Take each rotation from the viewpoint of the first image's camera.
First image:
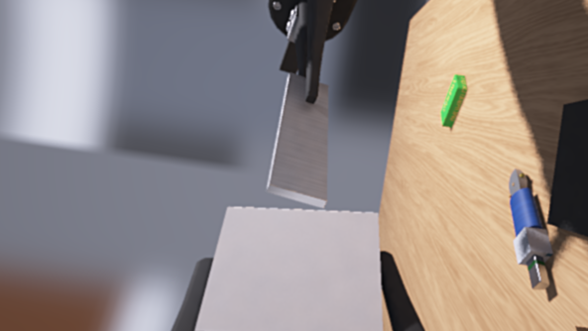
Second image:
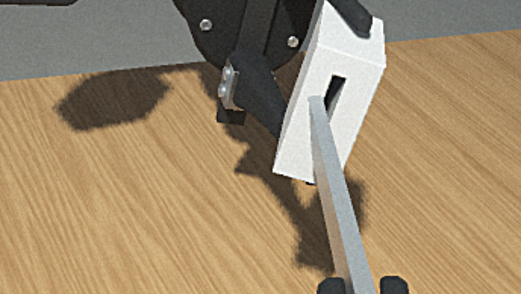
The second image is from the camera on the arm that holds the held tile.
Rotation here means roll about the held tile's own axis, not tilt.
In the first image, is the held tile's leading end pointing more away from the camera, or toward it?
toward
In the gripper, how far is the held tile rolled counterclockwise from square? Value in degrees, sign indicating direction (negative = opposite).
0
